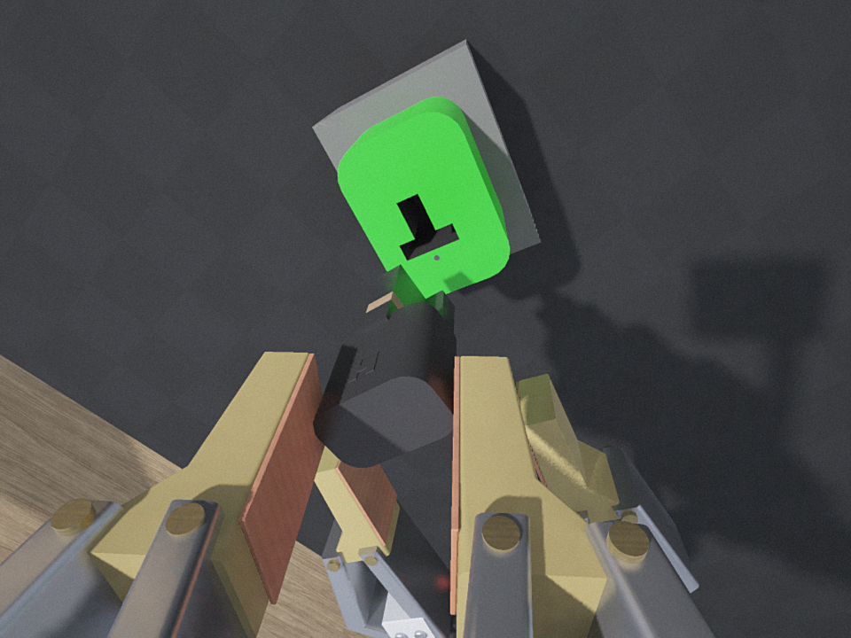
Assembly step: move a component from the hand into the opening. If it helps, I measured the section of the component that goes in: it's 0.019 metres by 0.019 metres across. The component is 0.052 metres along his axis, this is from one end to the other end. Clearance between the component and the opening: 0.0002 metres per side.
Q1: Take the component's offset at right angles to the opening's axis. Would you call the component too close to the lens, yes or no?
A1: No
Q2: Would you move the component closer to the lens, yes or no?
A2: Yes
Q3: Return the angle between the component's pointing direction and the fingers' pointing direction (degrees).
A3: 1.4
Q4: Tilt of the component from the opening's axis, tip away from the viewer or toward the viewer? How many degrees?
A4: 0.0°
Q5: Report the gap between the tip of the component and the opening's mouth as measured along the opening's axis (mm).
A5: 27.8
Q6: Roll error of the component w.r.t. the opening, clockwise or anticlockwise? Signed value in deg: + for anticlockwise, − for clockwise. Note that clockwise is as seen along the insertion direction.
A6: +7.3
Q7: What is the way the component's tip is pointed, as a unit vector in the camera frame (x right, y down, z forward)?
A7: [0.07, -0.53, 0.85]
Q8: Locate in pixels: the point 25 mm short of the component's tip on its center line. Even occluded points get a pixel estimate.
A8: (398, 345)
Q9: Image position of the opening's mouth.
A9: (420, 225)
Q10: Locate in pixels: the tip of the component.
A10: (408, 294)
